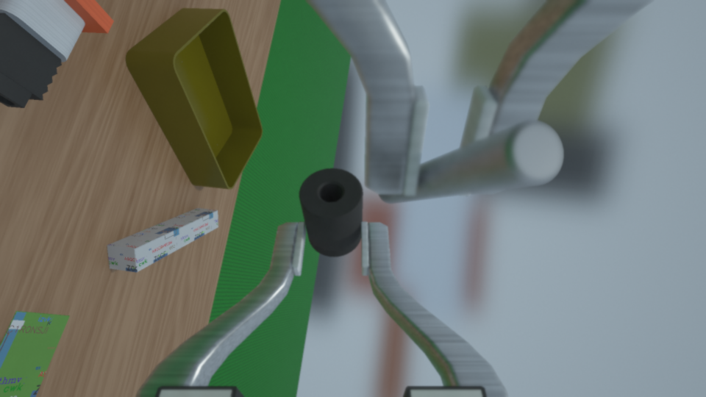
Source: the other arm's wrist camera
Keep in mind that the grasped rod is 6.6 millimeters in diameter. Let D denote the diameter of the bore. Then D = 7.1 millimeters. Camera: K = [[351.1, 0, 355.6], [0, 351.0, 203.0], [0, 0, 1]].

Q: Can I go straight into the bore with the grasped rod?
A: Not yet. Tilt the grasped rod's tail end 10° left and 33° to the far side, pivoting on its tip. Shift the grasped rod 16 mm left and 9 mm to the far side. Then guide it straight in.
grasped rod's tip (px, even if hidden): (390, 190)
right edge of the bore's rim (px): (342, 191)
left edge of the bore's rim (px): (319, 191)
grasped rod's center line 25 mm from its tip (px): (427, 180)
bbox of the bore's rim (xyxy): [319, 182, 342, 201]
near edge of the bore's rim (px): (330, 201)
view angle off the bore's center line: 37°
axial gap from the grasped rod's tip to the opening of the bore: 13 mm
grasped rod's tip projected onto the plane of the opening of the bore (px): (386, 219)
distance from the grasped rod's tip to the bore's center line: 19 mm
